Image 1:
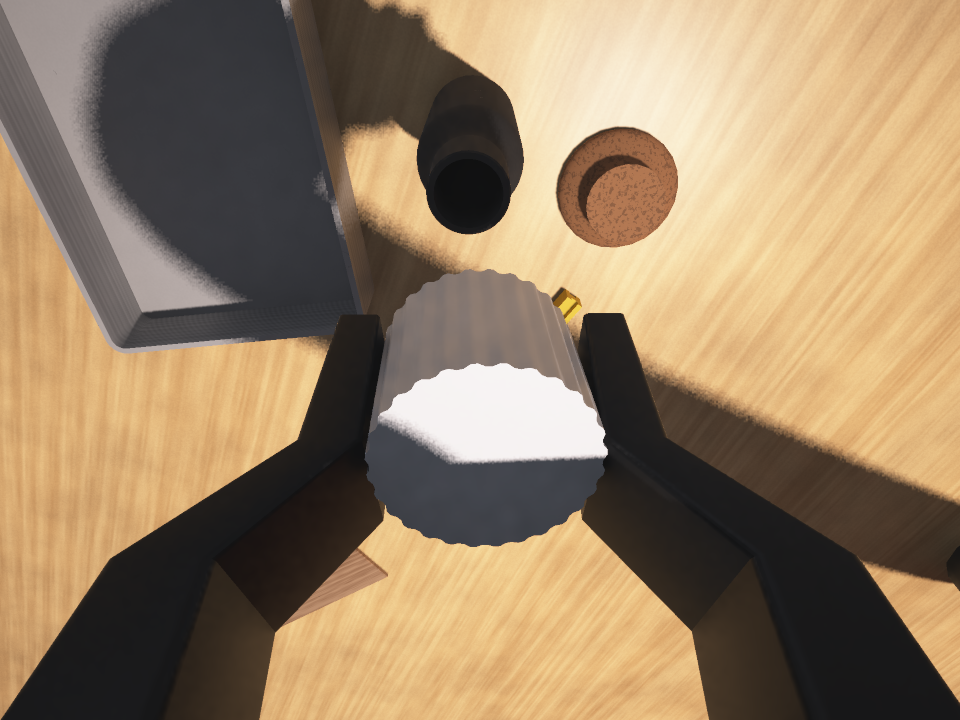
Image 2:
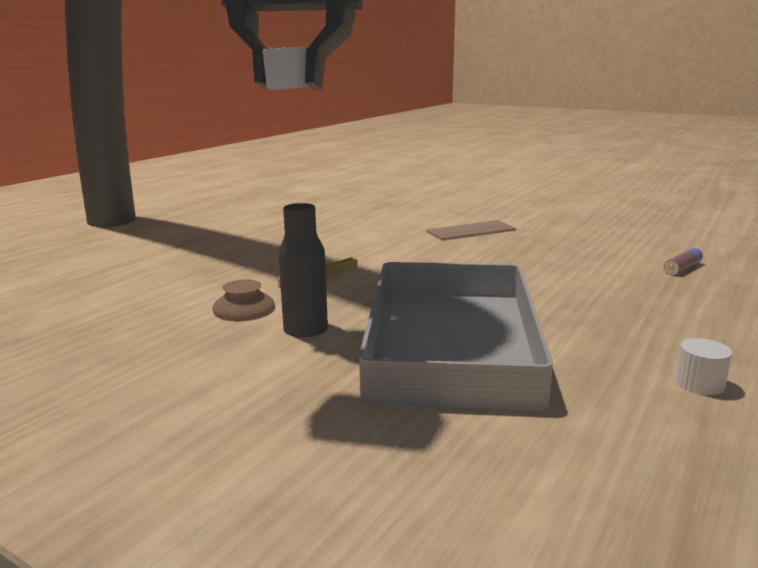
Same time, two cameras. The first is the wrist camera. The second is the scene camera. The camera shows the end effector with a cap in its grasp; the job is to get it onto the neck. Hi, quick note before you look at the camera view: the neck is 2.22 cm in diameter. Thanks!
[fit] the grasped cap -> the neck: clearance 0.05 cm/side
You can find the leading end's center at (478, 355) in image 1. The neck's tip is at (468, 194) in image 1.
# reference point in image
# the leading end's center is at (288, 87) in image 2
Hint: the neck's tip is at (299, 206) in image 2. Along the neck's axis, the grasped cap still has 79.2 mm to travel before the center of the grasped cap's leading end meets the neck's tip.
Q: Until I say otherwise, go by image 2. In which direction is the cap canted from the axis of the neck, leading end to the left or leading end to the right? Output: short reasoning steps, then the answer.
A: Leading end at (288, 87)
20 mm back along its center line: (285, 54)
If it were straight, that would be at (287, 54)
The difference has a component of 1.4 px to the left
At about 1.58 px/mm, that's 1.4 / 1.58 = 0.9 mm
Its tail end leans asin(0.9 / 20) = 3° that way, so its leading end points to the right
Answer: Right
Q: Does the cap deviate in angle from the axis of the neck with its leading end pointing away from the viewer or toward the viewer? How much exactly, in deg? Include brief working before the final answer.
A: If it were straight, the cap would be seen about 86° from end-on
It's seen about 87° from end-on
Its tail end leans 87 - 86 = 1° away from the viewer, so its leading end points toward the viewer
Answer: Toward, 1°
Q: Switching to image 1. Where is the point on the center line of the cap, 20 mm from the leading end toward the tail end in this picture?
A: (485, 441)
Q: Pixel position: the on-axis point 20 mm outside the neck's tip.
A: (467, 220)
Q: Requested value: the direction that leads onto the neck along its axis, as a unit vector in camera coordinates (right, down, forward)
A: [0.00, -0.54, 0.84]
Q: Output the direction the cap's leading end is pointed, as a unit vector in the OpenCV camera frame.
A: [-0.04, -0.53, 0.84]
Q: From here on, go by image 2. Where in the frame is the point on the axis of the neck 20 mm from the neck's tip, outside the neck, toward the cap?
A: (297, 177)
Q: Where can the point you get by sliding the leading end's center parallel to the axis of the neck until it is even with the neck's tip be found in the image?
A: (295, 206)
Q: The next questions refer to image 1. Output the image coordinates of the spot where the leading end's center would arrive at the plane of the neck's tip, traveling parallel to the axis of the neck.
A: (478, 194)
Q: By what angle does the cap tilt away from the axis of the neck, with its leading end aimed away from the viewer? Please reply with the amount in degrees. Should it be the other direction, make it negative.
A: 0
